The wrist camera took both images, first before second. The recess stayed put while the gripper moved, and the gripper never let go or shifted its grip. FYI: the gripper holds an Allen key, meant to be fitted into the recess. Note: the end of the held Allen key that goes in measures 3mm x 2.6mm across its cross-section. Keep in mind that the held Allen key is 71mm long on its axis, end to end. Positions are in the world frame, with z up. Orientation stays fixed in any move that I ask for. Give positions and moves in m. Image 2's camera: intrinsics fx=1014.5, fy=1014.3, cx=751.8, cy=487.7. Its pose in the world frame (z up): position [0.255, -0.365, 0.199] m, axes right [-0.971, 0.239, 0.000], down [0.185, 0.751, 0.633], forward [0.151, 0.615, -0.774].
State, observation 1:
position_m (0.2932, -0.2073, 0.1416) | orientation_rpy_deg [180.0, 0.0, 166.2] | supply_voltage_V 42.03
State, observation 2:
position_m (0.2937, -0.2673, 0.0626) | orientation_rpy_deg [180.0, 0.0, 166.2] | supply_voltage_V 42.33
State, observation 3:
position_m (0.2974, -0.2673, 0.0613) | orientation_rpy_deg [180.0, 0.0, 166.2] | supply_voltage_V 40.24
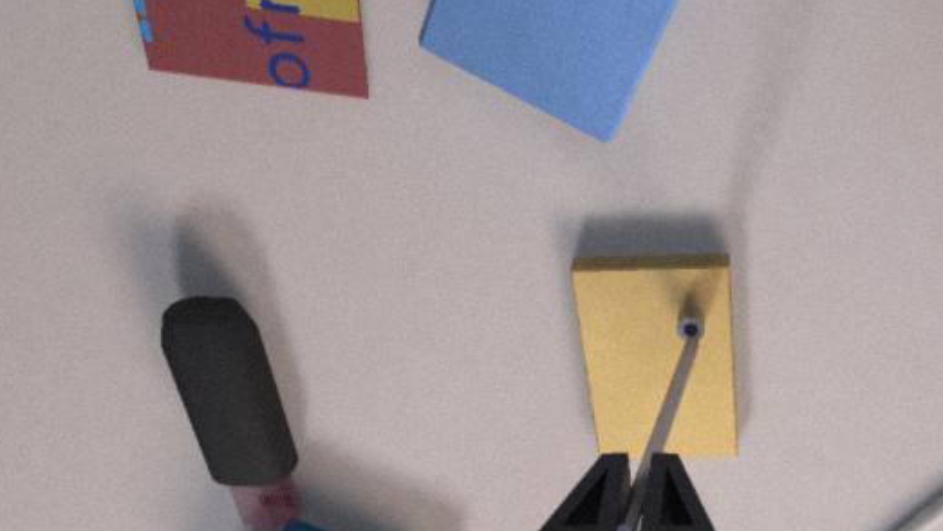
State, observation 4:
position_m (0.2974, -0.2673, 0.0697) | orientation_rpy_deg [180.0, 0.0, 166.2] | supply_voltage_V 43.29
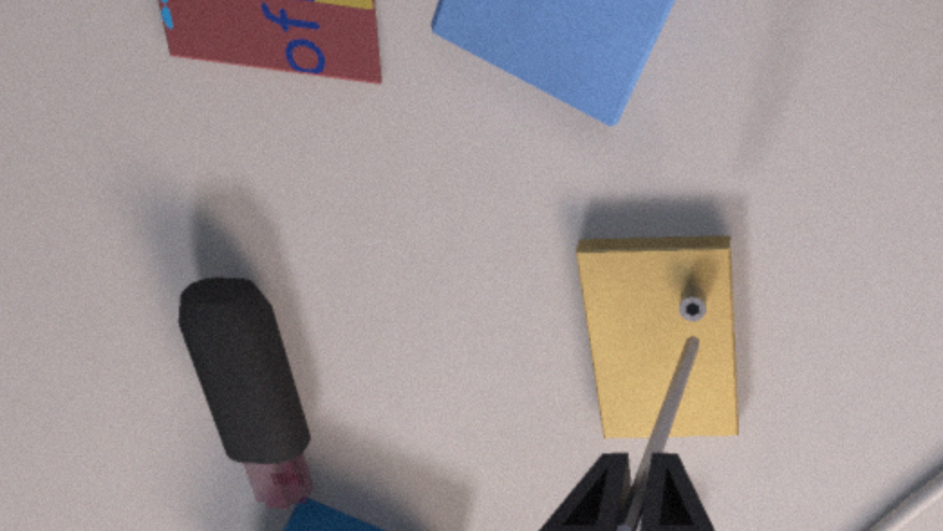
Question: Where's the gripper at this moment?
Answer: (0.2974, -0.2673, 0.0697)
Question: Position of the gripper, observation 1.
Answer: (0.2932, -0.2073, 0.1416)
